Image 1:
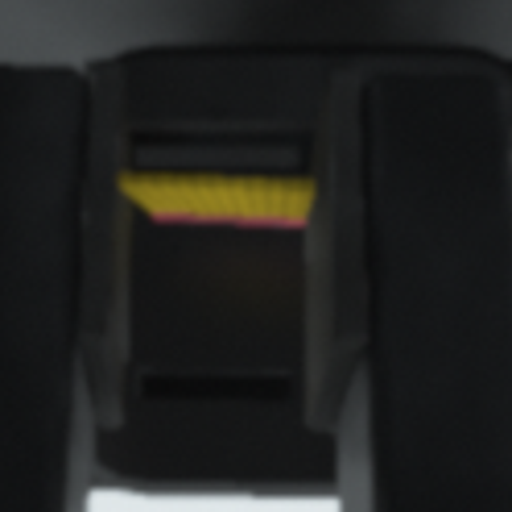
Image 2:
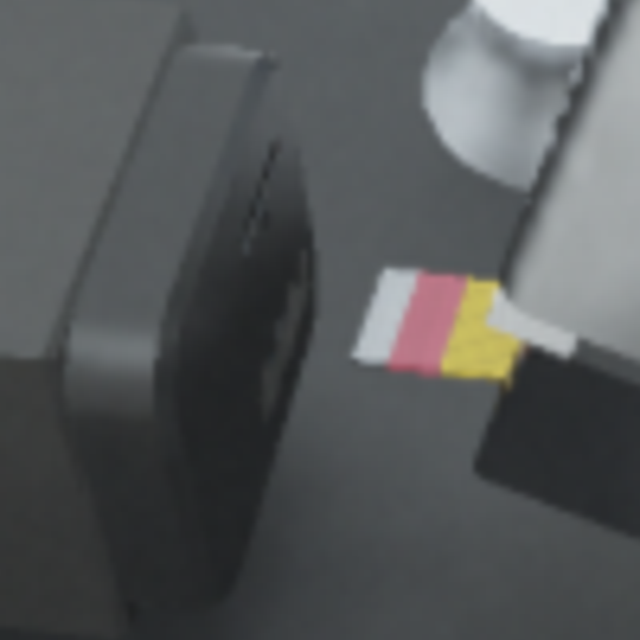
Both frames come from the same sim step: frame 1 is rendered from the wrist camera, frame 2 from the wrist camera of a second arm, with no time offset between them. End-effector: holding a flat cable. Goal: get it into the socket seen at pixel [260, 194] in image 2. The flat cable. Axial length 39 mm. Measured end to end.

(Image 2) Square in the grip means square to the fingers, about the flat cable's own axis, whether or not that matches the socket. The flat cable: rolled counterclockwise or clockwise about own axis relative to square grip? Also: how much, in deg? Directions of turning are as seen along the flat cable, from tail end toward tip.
clockwise, 2 degrees

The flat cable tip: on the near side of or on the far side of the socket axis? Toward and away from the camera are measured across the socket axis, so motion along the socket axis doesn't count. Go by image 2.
far side

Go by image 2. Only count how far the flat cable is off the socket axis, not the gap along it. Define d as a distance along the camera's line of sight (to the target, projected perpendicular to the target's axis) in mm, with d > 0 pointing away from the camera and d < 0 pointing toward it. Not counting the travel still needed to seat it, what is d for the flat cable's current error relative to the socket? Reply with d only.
10.6

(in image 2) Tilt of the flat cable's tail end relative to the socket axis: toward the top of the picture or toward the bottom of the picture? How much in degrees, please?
down, 1 degree

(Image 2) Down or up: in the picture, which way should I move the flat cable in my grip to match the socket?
up

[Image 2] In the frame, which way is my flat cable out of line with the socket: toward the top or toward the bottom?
bottom

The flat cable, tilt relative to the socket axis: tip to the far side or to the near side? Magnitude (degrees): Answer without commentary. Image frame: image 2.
far side, 3 degrees

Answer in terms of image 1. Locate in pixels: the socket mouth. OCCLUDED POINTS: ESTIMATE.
(214, 385)

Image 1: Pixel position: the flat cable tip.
(231, 218)

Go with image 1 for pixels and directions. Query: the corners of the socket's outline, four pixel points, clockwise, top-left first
(140, 372), (287, 373), (287, 398), (140, 396)

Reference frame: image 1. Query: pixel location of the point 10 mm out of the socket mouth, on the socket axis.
(205, 386)

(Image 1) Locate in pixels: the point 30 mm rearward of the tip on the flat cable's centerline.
(218, 192)

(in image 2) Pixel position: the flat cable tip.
(369, 316)

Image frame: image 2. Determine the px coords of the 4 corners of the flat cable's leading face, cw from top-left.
(384, 269), (385, 276), (353, 365), (352, 359)

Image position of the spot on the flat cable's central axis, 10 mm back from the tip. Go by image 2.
(454, 325)

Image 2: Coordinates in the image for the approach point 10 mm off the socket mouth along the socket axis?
(349, 202)

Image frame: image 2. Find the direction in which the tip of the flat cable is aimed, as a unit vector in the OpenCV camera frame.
[-0.98, -0.09, 0.16]

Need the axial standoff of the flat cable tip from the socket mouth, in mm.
11.3 mm

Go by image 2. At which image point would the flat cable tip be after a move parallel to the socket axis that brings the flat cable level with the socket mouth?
(272, 307)

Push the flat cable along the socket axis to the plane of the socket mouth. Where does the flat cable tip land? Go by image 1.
(239, 229)
